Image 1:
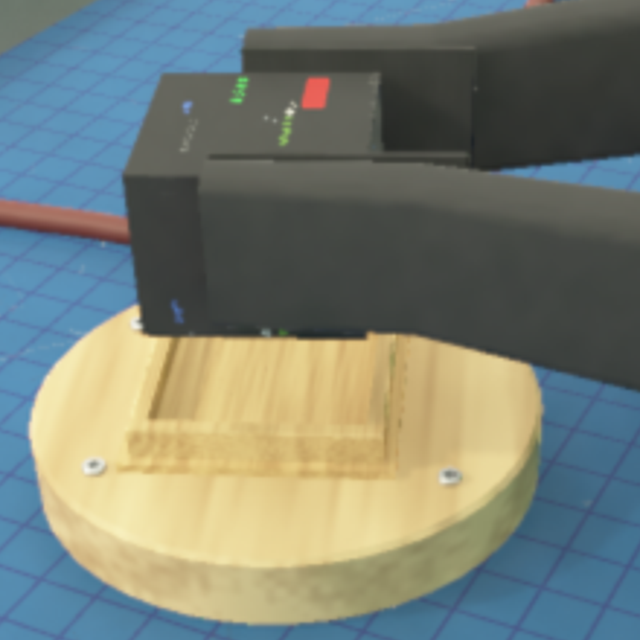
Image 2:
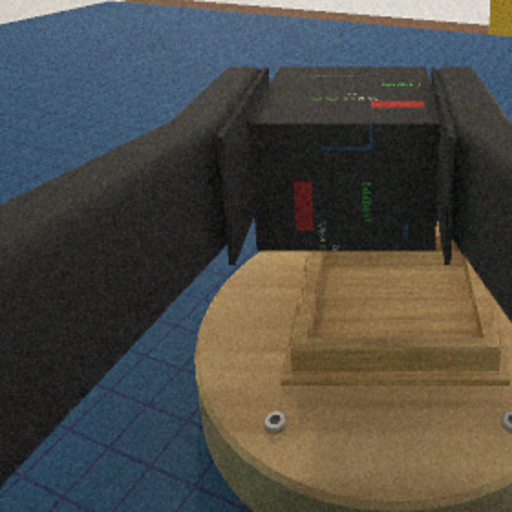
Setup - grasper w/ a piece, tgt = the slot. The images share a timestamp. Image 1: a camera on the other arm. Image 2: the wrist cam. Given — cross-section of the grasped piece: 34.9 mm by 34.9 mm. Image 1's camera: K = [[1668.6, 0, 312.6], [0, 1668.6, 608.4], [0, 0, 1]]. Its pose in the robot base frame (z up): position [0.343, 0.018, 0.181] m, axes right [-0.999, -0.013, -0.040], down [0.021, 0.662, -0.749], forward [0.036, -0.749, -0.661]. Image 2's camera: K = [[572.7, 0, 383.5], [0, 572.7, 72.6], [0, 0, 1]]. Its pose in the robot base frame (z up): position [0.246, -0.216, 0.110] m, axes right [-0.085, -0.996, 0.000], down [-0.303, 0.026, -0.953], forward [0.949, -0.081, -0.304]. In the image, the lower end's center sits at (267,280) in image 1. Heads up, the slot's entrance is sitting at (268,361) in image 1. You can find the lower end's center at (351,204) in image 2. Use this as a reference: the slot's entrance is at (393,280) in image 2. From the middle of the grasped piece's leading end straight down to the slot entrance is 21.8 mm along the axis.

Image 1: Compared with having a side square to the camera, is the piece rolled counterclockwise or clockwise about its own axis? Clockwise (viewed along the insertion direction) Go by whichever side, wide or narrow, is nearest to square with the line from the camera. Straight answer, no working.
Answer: Clockwise
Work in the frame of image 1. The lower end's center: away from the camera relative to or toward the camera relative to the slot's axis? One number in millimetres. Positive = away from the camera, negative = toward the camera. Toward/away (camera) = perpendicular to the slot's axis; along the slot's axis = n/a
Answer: -10
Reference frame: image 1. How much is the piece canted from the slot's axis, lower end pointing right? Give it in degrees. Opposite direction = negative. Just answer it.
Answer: 0
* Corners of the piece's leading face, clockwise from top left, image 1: (177,225), (382,228), (367,341), (141,336)
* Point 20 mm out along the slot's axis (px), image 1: (261,259)
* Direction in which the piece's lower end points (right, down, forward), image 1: [0.04, 0.75, 0.66]
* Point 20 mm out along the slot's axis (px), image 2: (394,206)
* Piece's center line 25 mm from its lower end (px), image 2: (349,100)
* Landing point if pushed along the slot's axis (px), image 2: (352,286)
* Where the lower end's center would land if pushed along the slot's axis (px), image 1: (274,393)
